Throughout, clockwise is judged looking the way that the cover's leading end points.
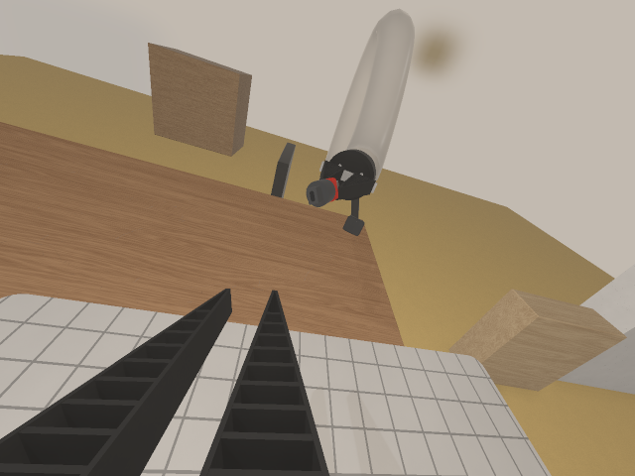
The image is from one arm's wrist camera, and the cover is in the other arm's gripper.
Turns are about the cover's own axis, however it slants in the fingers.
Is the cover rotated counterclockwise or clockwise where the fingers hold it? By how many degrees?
Clockwise, 31°
